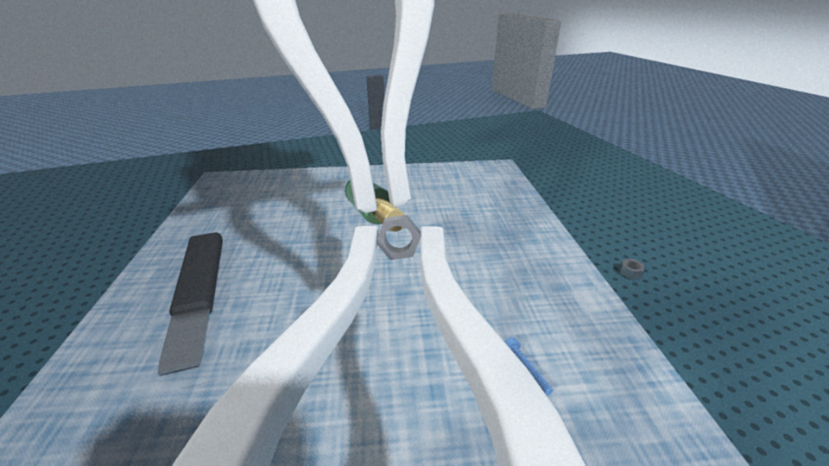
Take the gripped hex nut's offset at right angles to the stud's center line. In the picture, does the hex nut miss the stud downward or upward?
It misses downward in the picture.
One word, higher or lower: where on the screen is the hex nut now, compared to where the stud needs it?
lower
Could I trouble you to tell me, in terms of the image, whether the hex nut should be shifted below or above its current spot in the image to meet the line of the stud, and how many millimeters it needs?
Above, 3.7 mm
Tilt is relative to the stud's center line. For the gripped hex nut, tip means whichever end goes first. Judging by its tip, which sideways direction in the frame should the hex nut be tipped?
Left
